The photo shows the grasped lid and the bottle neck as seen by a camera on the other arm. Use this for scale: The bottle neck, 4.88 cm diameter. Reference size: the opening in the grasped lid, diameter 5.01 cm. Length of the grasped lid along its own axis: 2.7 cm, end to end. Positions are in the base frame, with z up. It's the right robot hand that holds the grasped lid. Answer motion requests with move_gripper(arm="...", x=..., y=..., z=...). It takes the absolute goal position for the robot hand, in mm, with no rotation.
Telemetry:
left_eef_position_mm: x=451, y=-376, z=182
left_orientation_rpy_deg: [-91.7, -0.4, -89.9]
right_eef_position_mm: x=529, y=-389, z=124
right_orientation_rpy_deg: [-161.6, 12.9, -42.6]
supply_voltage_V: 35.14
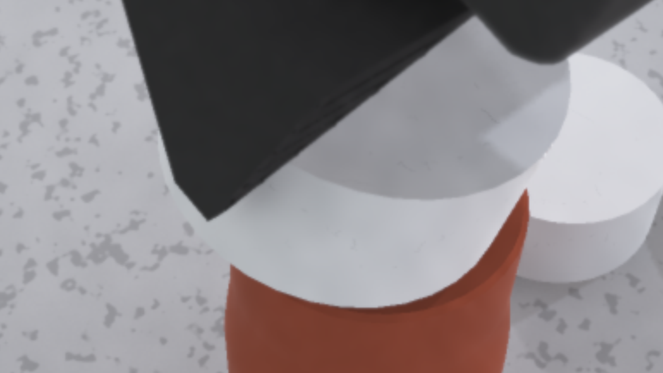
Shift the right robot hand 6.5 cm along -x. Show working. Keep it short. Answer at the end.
Now at x=529, y=-389, z=124
Move by x=-65, y=0, z=0
x: 529 - 65 = 464
y: -389 + 0 = -389
z: 124 + 0 = 124
Final answer: move_gripper(arm="right", x=464, y=-389, z=124)

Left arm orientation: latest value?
[-91.7, -0.4, -89.9]
